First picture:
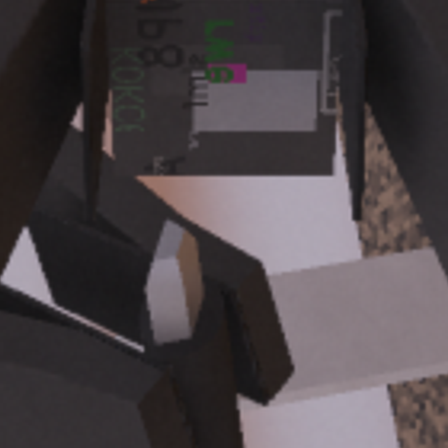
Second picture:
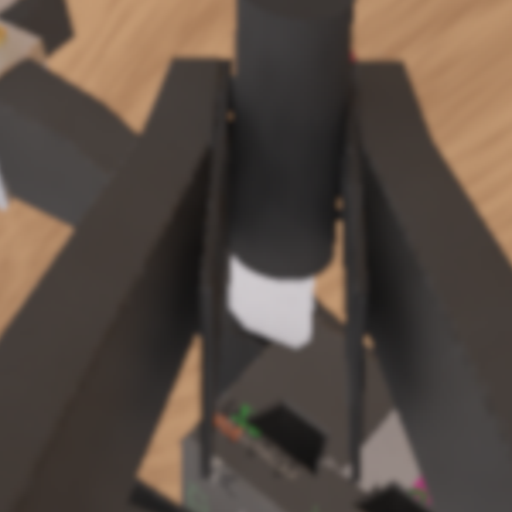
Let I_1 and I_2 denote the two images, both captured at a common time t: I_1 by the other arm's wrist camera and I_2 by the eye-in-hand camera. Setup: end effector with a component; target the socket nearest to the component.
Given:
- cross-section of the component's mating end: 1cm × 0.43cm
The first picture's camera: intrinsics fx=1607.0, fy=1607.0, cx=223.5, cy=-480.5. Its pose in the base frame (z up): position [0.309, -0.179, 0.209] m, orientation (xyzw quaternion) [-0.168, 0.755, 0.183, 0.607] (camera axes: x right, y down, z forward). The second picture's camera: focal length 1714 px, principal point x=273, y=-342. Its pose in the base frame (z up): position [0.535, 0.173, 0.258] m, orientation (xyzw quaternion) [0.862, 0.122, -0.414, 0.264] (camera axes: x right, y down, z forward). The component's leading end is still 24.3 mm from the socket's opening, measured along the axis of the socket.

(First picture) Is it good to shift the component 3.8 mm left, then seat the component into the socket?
No. That move goes the wrong way. Swing the component's back end 5° left and 3° to the far side, pivoting on its leading end. Twist it 14° clockwise, as seen from its back end. Move the component 3.8 mm right. Then push it straight in.
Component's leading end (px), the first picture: x=170, y=241
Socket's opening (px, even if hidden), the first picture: x=199, y=107
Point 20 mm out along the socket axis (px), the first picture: x=200, y=218
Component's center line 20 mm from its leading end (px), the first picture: x=187, y=346
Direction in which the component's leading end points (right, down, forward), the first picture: [-0.10, -0.89, -0.44]
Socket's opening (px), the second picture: x=292, y=431
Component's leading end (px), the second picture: x=276, y=329
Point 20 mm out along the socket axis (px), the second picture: x=296, y=330
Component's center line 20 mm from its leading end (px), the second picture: x=284, y=198
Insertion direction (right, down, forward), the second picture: [-0.02, 0.84, 0.54]
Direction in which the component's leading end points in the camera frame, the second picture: [-0.04, 0.89, 0.45]
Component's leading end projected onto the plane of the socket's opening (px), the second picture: x=273, y=453
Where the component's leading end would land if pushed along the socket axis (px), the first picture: x=166, y=107
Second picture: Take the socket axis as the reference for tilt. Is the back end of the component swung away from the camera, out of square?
Yes
